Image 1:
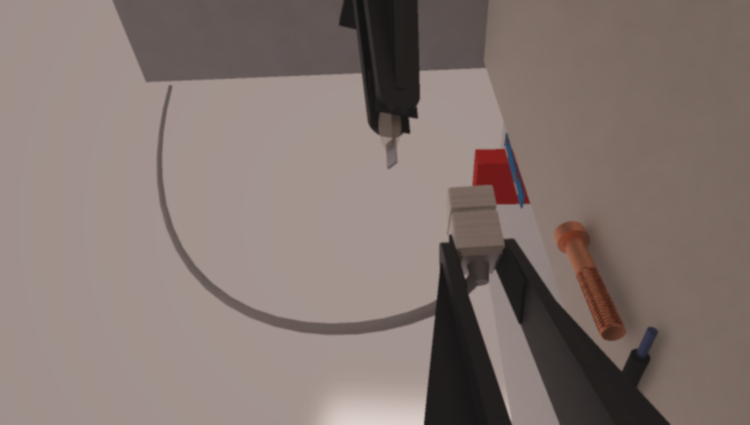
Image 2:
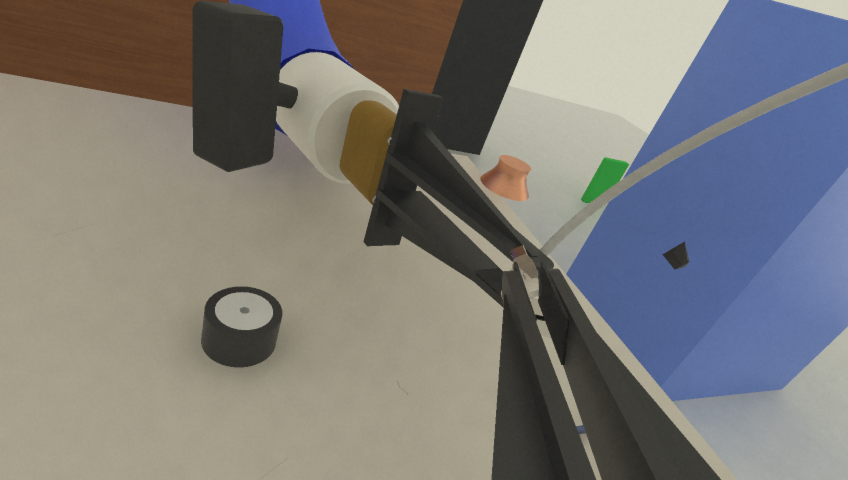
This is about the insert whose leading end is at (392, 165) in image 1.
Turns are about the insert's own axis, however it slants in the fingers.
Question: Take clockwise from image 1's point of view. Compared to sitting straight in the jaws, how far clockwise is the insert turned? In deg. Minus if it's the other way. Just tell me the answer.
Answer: 22.1

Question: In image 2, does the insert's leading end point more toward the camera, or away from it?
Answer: away

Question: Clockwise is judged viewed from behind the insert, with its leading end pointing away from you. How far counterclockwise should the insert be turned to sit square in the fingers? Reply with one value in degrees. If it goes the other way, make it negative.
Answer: -22.1
